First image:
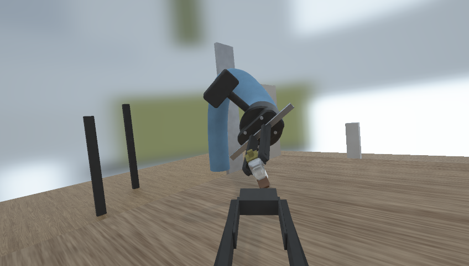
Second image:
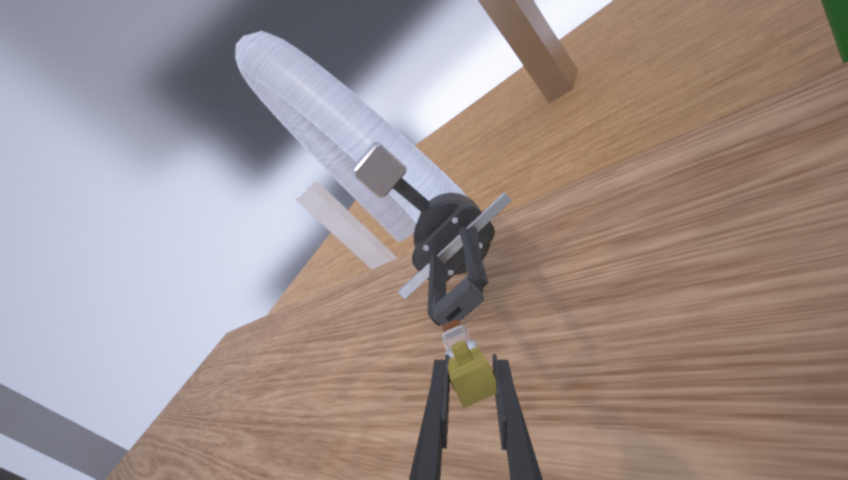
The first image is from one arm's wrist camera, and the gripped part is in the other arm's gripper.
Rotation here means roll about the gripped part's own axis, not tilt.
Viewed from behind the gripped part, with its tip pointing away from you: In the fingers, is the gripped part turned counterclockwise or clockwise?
Counterclockwise
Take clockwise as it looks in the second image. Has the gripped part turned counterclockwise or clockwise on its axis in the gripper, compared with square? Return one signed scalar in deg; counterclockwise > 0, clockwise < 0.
21
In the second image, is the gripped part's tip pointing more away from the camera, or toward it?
Away
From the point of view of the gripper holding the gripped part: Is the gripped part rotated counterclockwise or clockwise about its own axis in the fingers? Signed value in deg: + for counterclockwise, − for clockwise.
21
